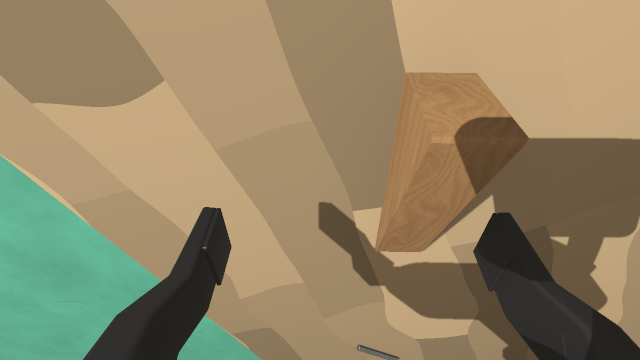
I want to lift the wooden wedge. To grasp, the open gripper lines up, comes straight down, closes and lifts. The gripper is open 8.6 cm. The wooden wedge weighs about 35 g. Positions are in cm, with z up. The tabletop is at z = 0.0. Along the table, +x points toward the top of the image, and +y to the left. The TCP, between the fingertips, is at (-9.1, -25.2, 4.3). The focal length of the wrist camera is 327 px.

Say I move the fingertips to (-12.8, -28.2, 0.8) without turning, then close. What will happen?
It's held firmly, and lifts cleanly.

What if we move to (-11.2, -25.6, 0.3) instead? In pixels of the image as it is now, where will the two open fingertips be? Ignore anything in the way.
(263, 190) and (445, 193)

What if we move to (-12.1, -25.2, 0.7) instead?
(256, 210) and (435, 213)
